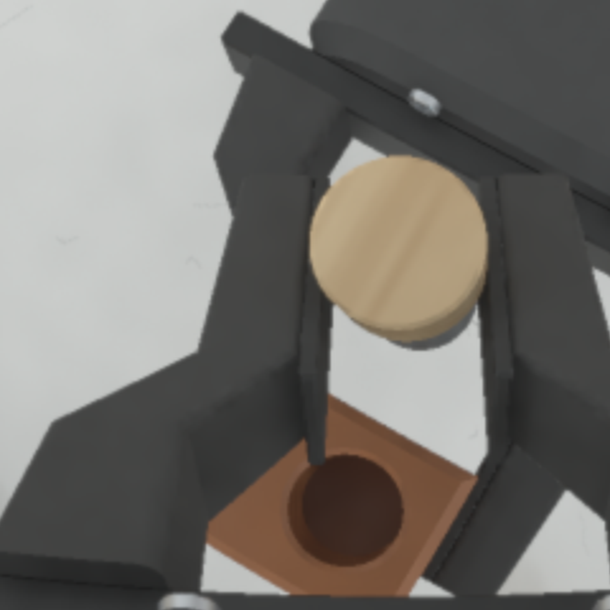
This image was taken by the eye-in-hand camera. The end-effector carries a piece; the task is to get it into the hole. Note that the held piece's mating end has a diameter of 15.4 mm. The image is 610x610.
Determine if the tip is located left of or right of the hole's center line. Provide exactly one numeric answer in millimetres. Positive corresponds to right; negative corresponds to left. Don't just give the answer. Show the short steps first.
Tip at x=421, y=295, hole at x=344, y=511
Gap along the axis ≈ 2.4 mm
Pushed straight in, it lands at x=421, y=297
Its miss has a component of 76.2 px right
Scale that way ≈ 7.44 px/mm
Offset = 76.2 / 7.44 = 10.2 mm
Answer: 10.2

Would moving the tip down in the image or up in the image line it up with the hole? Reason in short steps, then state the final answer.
Tip at x=421, y=295, hole at x=344, y=511
Gap along the axis ≈ 2.4 mm
Pushed straight in, it lands at x=421, y=297
Its miss has a component of 214.6 px up in the image
Scale that way ≈ 7.29 px/mm
Offset = 214.6 / 7.29 = 29.4 mm
Answer: down
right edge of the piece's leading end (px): x=467, y=294
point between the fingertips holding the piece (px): x=405, y=223
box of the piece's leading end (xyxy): [375, 250, 467, 340]
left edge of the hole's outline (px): x=286, y=509
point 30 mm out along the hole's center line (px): x=322, y=524
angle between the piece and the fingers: 54°
